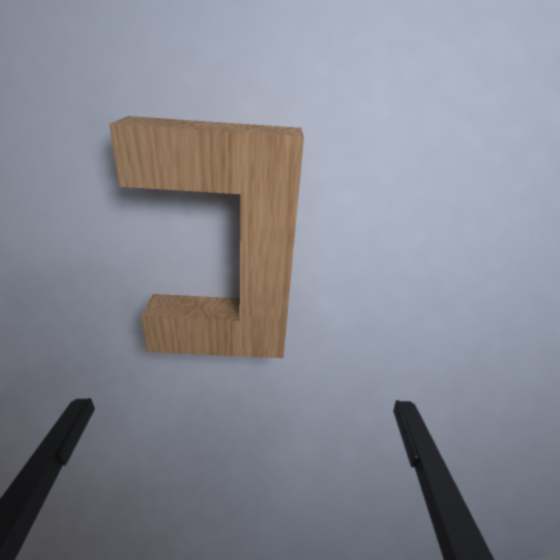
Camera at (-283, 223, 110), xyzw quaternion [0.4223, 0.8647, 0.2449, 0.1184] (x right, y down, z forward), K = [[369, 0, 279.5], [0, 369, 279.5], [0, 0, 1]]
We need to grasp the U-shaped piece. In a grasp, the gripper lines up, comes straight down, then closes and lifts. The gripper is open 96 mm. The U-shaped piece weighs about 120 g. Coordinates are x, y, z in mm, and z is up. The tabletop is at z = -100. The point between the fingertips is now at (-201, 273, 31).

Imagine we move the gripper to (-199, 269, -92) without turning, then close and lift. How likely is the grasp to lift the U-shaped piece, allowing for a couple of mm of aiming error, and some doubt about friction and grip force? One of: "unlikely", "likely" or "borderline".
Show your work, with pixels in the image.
Open fingertips: (173, 236) and (332, 238)
Their height above the table: 8 mm
Way in: clear.
The fingers overlap it by 18 mm from their tips.
Width at the pads: 29 mm
Once gripped, the pads press on it head-on.
Weight: about 120 g
Center of mass: (231, 253), 24 mm horizontally from the middle of where it's gripped
The pads can hold that.
Answer: likely

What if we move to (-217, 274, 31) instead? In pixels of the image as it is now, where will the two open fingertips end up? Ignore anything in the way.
(116, 374) and (434, 376)

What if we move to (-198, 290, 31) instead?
(136, 428) and (420, 430)

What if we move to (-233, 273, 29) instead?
(141, 338) and (475, 341)

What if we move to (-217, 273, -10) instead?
(154, 297) and (397, 299)

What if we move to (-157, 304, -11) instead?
(152, 407) and (347, 409)
